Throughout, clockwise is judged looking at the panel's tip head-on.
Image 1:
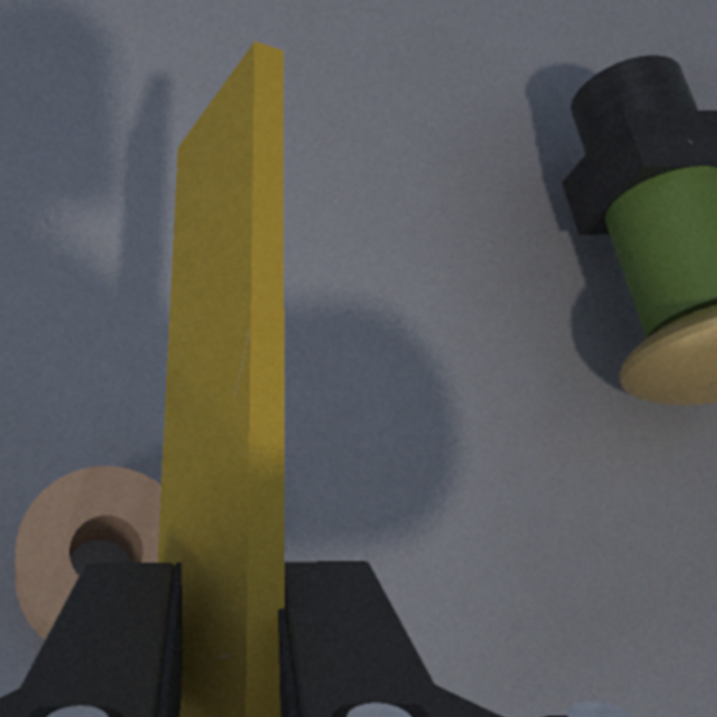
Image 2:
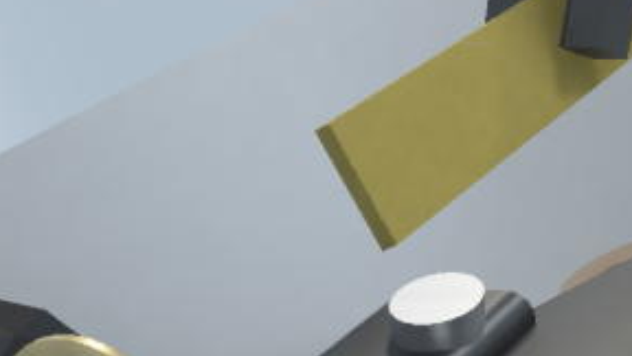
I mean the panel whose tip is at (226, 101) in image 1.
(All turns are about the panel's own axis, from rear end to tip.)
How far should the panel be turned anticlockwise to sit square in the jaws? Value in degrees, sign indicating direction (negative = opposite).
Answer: -24.4
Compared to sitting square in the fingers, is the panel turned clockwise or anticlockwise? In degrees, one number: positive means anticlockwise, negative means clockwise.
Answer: 24.4
